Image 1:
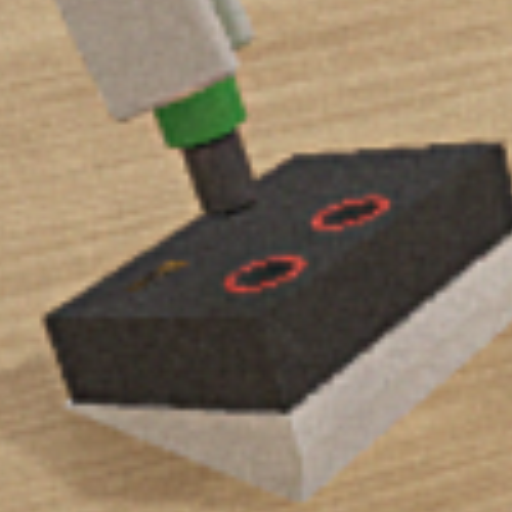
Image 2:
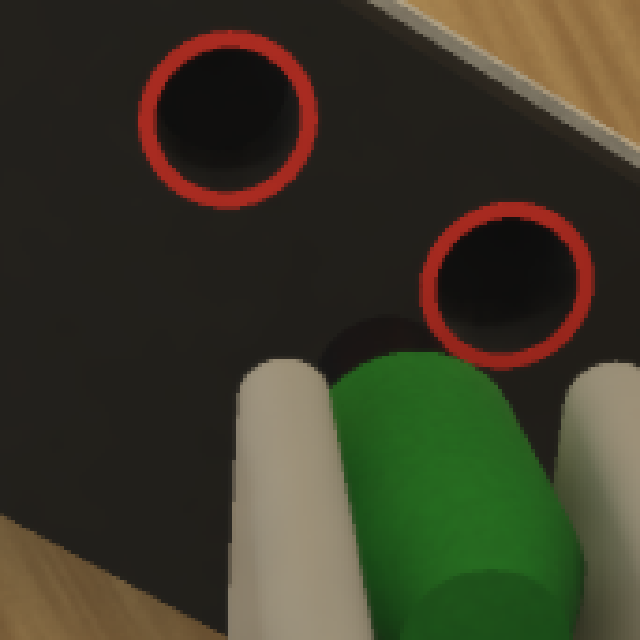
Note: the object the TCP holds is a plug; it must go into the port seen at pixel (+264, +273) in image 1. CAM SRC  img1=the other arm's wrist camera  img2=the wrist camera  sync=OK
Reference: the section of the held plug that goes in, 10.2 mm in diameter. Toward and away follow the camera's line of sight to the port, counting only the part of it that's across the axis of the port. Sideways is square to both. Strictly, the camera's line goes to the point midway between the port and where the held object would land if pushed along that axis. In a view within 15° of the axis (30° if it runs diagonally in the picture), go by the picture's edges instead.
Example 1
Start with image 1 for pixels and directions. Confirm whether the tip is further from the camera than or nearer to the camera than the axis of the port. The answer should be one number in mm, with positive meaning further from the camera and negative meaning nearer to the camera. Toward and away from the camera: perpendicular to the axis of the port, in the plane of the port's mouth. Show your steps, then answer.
Image 1: tip at (233,209), port at (264,273)
Image 2: tip at (381,374), port at (506,286)
Let g be the gap along the axis, d the offset away from image 1's camera, and s the offset to the right in image 1
s ≈ -1.9 mm
In image 1 it looks 11.6 mm out along the axis: 0.95 g + 0.31 d = 11.6
In image 2 it looks -10.9 mm across the axis (right is positive): -0.93 d + 0.37 s = -10.9
Solving: g = 8.6 mm, d = 11.0 mm
So: 11.0

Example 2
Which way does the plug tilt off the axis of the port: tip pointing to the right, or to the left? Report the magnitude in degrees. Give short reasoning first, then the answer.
Tip at (233,209)
20 mm back along its center line: (193,94)
If it were straight, that would be at (198,93)
The difference has a component of 4.7 px to the left
At about 6.25 px/mm, that's 4.7 / 6.25 = 0.8 mm
Its tail end leans asin(0.8 / 20) = 2° that way, so its tip points to the right
So: right, 2 degrees

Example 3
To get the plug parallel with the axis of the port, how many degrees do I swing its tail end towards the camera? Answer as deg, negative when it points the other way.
-1

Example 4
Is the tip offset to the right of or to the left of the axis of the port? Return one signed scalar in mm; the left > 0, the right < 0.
1.9
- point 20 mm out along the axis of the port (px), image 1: (229,156)
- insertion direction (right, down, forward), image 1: [0.27, 0.88, 0.40]
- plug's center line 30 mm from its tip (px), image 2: (451,559)
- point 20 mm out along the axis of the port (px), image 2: (560,372)
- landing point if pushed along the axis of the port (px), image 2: (367,337)
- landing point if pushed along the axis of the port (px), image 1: (247,257)

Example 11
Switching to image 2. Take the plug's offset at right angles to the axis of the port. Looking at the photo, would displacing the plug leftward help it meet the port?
No

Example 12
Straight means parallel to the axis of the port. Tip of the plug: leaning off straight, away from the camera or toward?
Toward
